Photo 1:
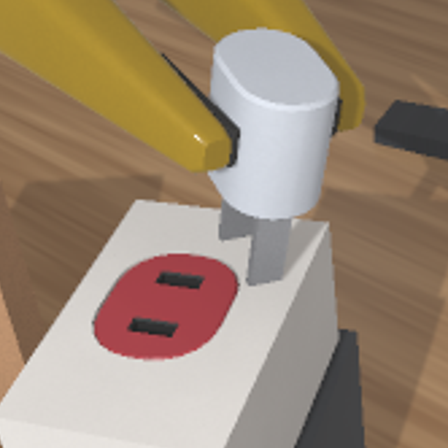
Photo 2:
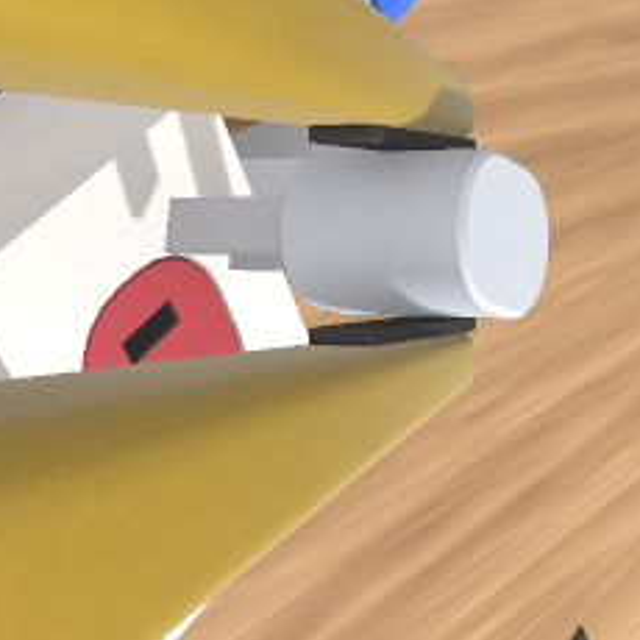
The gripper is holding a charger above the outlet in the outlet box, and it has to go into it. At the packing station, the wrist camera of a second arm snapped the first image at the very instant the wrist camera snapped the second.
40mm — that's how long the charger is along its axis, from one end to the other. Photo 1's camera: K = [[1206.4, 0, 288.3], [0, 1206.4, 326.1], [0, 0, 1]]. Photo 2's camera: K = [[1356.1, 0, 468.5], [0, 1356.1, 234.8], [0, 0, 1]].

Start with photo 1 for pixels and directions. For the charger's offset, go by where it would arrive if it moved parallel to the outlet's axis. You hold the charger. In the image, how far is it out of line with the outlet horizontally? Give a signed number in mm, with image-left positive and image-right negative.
-15.6 mm

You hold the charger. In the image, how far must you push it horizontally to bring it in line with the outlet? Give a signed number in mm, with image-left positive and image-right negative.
+15.6 mm

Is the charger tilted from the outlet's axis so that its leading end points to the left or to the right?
left

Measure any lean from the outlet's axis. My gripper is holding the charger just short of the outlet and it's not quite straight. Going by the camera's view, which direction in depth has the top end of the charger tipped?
Toward the camera

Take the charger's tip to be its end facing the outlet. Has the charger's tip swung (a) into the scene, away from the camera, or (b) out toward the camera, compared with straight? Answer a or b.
a

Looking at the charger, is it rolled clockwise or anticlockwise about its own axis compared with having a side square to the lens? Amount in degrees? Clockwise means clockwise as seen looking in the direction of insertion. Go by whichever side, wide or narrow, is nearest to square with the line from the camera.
anticlockwise, 29 degrees

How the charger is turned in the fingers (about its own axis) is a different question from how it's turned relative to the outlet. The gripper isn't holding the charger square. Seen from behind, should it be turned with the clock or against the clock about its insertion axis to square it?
It should be turned against the clock.

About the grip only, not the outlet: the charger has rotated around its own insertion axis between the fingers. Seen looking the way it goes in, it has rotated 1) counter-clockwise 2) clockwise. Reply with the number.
2

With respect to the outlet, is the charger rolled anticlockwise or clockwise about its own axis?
anticlockwise

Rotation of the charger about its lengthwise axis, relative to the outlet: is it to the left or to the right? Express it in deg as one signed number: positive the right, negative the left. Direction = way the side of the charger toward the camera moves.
43

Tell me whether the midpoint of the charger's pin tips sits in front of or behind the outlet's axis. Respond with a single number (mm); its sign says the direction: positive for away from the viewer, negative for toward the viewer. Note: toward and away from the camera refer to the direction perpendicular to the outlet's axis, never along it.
6.4
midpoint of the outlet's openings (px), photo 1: (166, 302)
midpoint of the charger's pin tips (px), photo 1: (249, 259)
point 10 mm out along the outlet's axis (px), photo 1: (157, 258)
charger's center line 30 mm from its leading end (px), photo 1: (269, 118)
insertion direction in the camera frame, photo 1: [0.09, 0.74, 0.66]
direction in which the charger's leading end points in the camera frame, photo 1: [-0.13, 0.72, 0.68]
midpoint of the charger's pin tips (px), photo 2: (202, 235)
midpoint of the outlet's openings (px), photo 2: (170, 371)
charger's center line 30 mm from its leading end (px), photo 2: (427, 235)
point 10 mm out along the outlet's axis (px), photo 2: (231, 390)
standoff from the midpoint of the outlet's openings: 1.4 mm
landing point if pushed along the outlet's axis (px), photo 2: (193, 233)
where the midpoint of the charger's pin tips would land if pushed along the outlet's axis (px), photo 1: (250, 265)

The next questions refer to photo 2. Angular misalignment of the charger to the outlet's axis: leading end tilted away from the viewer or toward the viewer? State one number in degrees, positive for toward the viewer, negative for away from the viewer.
6

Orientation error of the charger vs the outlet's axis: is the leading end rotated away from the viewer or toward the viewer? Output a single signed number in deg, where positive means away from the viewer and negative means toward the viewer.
-6
